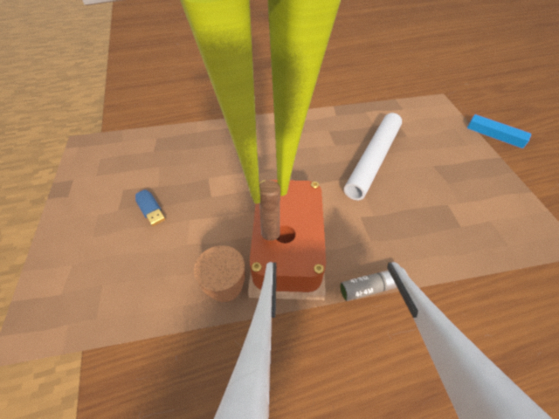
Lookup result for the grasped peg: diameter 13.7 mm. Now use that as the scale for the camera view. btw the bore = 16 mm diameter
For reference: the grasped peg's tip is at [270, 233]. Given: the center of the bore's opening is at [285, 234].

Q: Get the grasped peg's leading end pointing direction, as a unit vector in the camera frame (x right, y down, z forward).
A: [-0.01, 0.65, 0.76]
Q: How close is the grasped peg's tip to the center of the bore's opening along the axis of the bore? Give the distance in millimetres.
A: 2 mm
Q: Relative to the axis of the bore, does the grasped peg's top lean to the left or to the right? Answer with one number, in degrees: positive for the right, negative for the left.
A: 1
